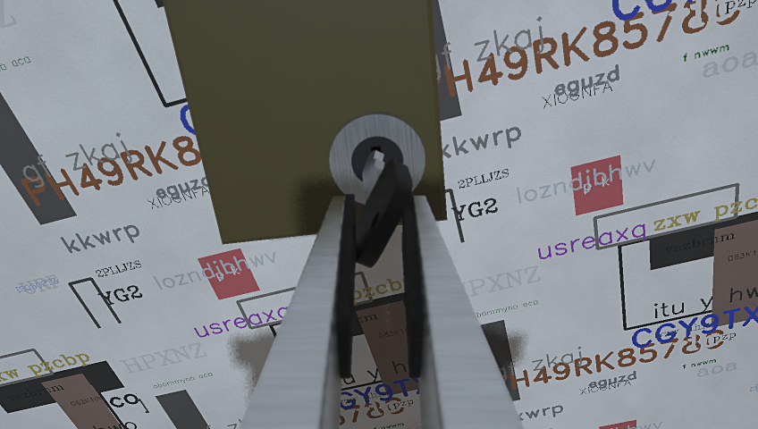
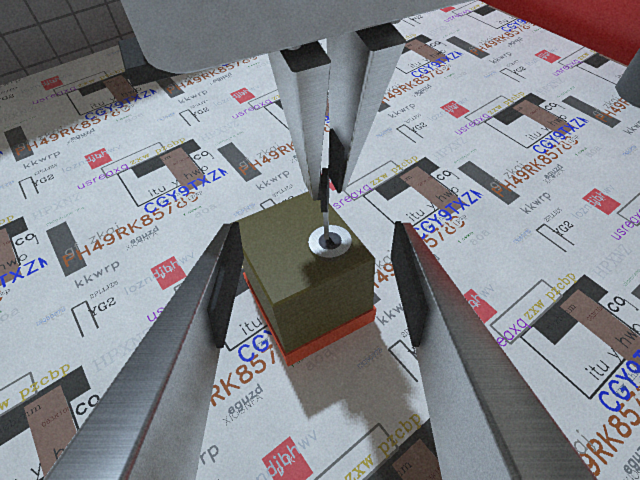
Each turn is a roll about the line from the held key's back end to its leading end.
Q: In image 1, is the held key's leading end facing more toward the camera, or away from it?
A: away
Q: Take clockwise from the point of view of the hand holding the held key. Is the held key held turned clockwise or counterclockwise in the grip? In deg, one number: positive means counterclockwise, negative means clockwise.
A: -26
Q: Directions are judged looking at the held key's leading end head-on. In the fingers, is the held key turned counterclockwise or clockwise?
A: counterclockwise
